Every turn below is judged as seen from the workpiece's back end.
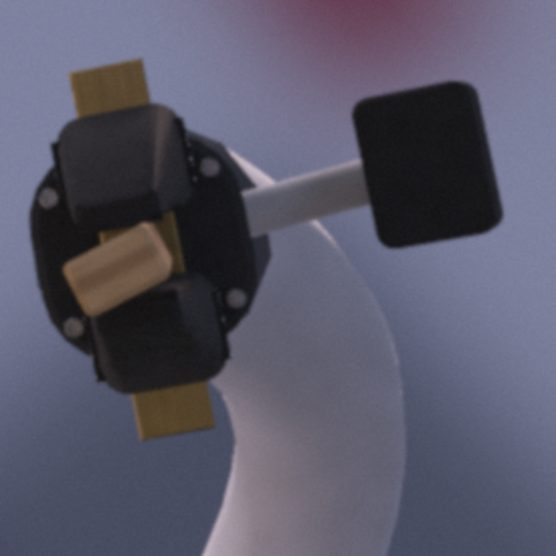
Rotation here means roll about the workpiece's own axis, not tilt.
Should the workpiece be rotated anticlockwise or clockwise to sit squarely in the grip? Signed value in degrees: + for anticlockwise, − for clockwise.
17.0
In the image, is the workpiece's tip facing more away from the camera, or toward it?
Toward
